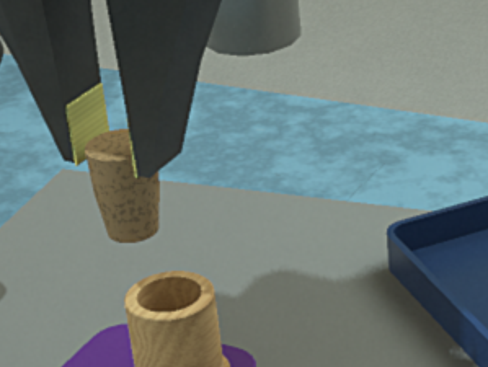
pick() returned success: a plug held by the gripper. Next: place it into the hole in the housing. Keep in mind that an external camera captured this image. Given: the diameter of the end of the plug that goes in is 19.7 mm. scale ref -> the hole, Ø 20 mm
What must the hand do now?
Move the plug 7.9 mm right and 9.3 mm closer to the camera. Then slide it straight in.
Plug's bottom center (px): (133, 230)
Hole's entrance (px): (169, 294)
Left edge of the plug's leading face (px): (107, 233)
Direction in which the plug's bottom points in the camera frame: [0.07, 0.88, 0.47]
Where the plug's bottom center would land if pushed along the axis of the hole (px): (141, 282)
